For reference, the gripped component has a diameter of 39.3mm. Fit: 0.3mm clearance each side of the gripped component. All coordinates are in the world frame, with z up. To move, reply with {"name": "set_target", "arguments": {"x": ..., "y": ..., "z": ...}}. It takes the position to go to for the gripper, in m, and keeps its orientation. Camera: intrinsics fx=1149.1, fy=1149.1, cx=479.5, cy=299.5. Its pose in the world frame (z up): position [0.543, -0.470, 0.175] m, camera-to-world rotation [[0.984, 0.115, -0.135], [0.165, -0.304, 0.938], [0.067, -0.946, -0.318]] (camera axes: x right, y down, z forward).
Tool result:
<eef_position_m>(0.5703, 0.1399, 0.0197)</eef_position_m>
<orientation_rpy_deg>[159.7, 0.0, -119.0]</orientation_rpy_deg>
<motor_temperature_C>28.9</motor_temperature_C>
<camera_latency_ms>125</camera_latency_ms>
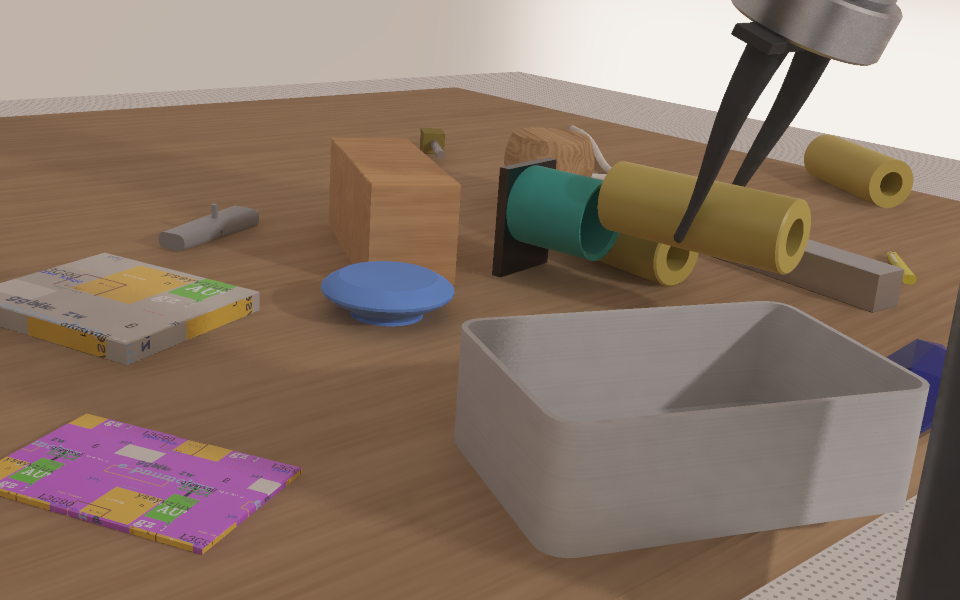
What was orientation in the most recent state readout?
[159.7, 0.0, -119.0]
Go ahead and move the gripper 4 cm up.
{"name": "set_target", "arguments": {"x": 0.5703, "y": 0.1399, "z": 0.0597}}
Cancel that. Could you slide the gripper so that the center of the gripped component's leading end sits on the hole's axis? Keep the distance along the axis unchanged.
{"name": "set_target", "arguments": {"x": 0.5697, "y": 0.1389, "z": 0.0034}}
